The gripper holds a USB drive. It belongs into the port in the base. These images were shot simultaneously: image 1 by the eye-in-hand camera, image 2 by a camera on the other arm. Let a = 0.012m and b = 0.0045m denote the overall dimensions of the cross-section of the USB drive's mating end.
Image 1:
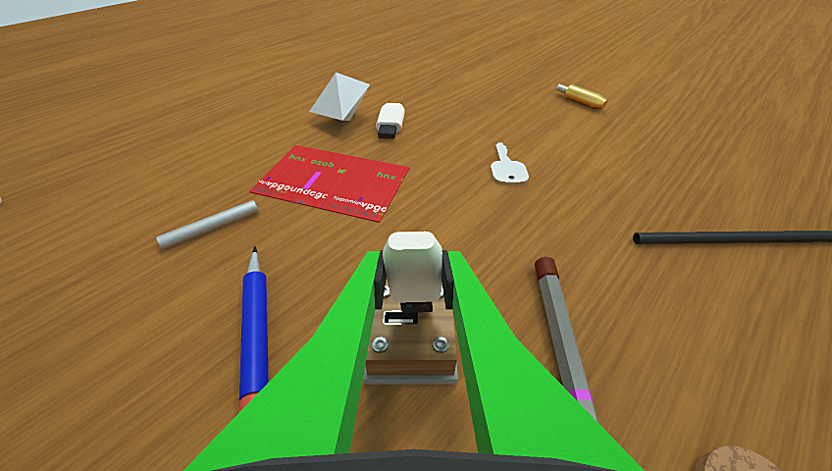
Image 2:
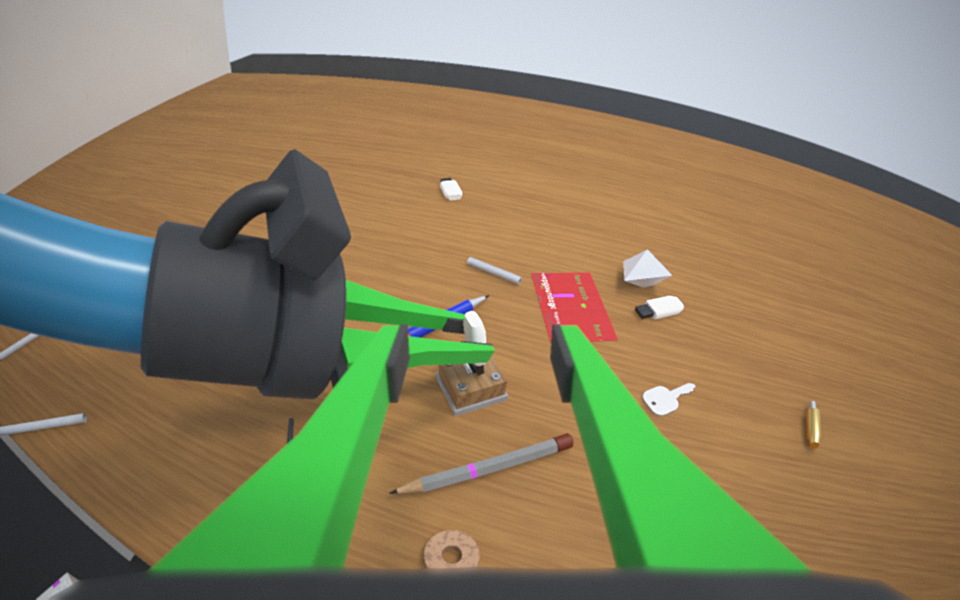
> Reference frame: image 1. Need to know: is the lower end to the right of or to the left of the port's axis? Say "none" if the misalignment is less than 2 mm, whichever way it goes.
Right
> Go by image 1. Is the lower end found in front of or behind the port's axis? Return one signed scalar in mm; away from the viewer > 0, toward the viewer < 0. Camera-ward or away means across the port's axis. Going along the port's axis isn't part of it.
2.5
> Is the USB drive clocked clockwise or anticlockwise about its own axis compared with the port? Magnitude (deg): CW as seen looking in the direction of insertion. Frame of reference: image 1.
0°
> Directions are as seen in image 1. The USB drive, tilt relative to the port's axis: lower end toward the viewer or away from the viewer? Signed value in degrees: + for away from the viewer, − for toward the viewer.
5
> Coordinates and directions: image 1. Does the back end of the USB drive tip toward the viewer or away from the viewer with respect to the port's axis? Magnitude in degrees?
Toward, 5°
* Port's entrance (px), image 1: [400, 317]
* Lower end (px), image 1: [417, 307]
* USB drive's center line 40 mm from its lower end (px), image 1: [411, 246]
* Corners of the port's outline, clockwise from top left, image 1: [385, 311], [416, 311], [416, 323], [384, 323]
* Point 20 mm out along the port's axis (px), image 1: [399, 287]
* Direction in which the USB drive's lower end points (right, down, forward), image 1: [0.05, 0.63, 0.78]
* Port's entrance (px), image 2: [469, 366]
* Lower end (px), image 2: [477, 368]
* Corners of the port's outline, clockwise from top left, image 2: [462, 360], [469, 358], [477, 371], [470, 374]
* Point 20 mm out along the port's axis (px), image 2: [471, 344]
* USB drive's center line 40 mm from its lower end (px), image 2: [473, 322]
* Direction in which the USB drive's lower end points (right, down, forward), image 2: [0.05, 0.77, 0.64]
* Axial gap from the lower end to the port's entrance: 3.1 mm
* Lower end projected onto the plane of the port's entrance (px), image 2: [477, 371]
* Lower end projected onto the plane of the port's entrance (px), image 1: [416, 311]
